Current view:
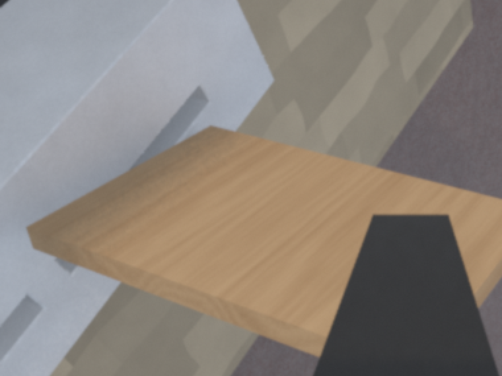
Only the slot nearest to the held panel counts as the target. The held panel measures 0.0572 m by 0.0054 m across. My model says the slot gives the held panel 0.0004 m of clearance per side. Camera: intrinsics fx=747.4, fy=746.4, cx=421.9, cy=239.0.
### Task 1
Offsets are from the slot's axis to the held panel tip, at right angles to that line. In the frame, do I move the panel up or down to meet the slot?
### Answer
up

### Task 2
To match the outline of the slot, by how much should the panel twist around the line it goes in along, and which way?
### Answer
Anticlockwise, 24°.

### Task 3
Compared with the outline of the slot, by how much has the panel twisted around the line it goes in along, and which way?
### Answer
Clockwise, 24°.

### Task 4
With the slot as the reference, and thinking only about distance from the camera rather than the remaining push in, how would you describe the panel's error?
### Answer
Closer to the camera than the target

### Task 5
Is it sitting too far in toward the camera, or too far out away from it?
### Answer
Too far in toward the camera
